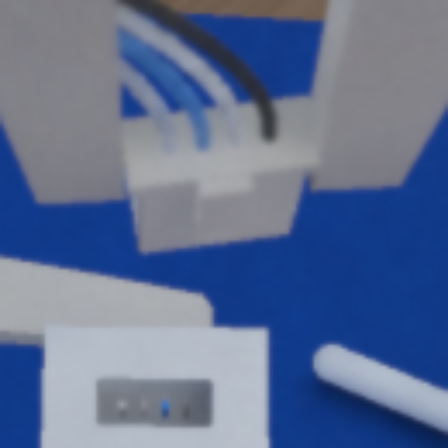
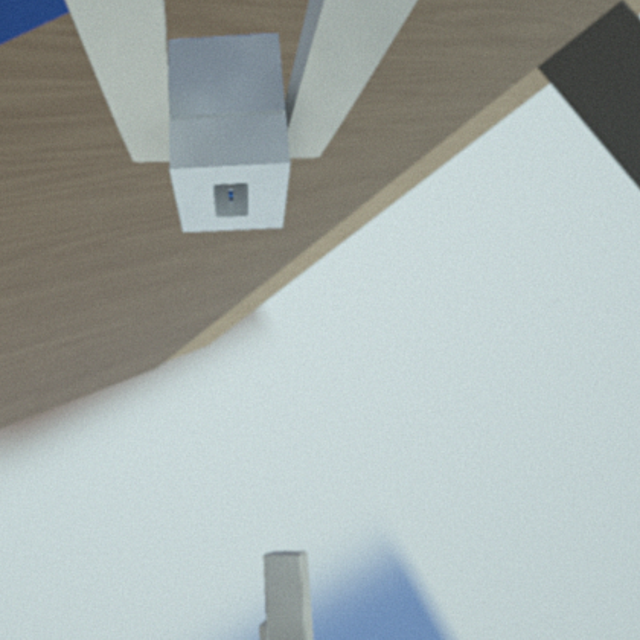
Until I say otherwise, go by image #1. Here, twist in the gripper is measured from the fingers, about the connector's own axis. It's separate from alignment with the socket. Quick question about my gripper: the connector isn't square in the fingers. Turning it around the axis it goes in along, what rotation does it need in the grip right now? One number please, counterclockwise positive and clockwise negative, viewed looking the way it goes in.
-5°
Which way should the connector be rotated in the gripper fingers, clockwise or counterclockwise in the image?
Clockwise
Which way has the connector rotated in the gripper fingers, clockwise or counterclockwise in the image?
Counterclockwise
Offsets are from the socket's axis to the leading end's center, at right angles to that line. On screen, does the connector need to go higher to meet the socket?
No
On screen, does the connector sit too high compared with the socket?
Yes
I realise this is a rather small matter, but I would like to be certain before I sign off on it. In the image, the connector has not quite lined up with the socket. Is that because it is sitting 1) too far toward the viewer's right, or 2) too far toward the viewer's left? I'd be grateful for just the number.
1
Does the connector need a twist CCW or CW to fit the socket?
It needs an 8° twist CW.
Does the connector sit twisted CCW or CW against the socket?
It sits twisted 8° CCW.
